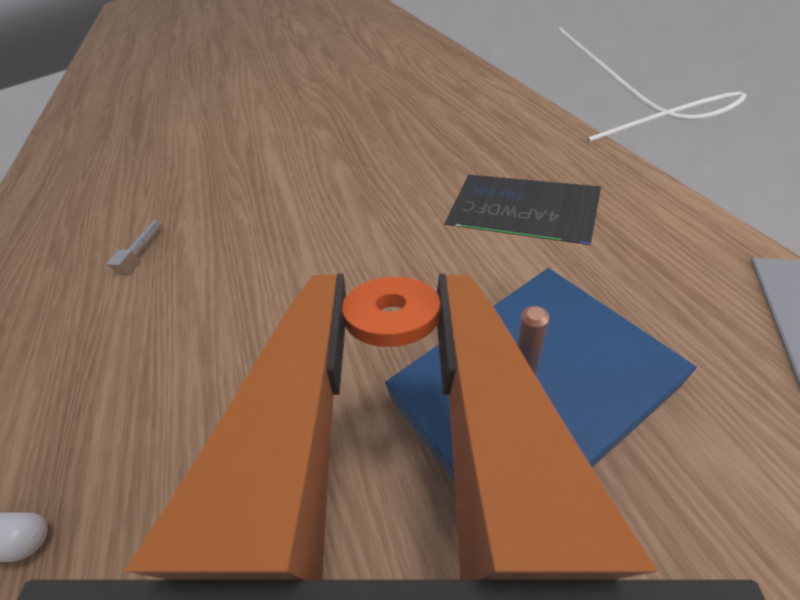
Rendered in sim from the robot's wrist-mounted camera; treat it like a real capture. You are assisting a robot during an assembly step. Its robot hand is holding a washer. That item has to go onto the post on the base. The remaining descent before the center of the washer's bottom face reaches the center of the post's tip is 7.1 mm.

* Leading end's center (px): [391, 315]
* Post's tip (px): [535, 313]
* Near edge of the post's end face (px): [536, 319]
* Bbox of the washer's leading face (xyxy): [344, 289, 439, 347]
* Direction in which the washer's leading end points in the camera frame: [0.06, 0.81, 0.58]
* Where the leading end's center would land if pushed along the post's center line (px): [395, 329]

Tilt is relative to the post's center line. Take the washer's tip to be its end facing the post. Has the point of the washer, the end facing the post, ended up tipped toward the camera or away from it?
Toward the camera

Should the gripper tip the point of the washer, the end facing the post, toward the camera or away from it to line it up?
Away from it

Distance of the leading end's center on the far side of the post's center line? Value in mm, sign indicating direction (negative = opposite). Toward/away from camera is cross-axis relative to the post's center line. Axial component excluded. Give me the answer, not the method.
-4

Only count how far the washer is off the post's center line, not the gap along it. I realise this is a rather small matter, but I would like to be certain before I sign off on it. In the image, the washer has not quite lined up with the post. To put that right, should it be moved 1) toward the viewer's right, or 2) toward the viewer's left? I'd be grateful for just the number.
1

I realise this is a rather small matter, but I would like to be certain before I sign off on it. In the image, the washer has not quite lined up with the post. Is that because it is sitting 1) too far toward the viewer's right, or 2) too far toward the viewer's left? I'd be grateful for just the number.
2
